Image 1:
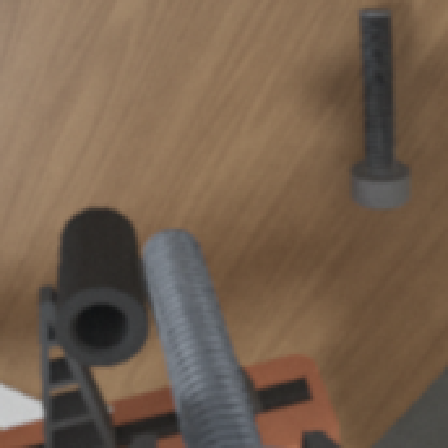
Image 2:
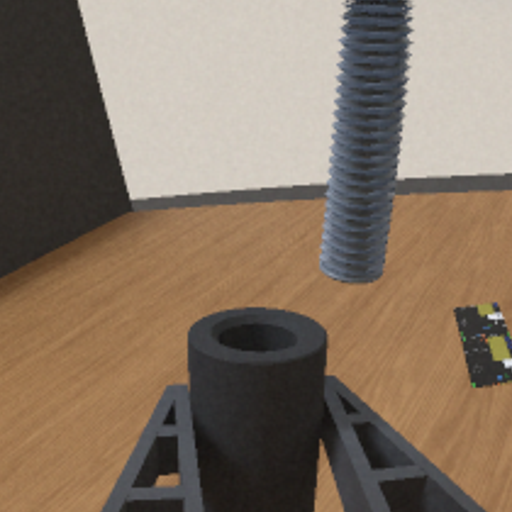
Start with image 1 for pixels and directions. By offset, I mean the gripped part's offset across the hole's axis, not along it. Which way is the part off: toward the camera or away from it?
Toward the camera, 25.9 mm.

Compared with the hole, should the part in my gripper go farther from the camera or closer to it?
It should go farther from the camera.

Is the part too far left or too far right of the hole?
right

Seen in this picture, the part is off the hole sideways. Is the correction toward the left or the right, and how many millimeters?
Toward the left, 22.0 mm

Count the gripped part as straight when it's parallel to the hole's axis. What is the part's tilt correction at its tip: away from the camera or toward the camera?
The tip needs 9° away from the camera.

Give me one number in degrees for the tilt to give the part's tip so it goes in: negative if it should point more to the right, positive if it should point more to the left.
-3°

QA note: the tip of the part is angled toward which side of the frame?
Left

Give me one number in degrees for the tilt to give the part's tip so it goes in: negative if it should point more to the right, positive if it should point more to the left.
-3°
